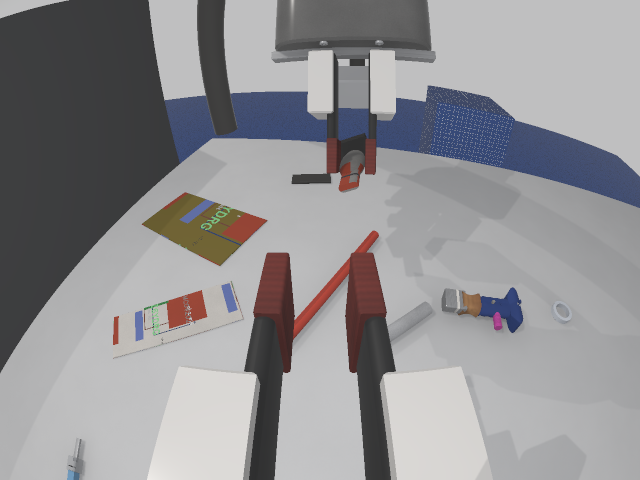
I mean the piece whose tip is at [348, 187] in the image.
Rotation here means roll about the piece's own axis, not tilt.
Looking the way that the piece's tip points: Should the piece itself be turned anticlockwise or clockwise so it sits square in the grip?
Anticlockwise
